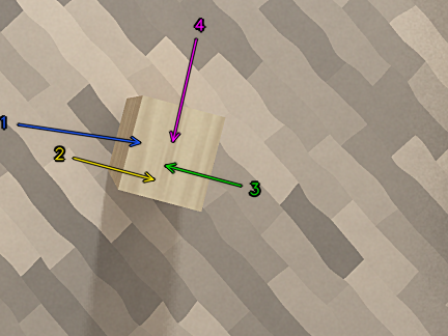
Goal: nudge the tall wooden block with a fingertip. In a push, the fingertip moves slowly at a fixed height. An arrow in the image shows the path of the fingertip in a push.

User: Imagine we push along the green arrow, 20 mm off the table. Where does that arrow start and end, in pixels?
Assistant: From (240, 185) to (166, 165)

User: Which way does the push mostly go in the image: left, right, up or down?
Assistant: left

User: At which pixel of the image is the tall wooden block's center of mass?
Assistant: (158, 147)

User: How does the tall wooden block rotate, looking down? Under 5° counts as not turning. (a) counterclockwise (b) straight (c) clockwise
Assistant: c
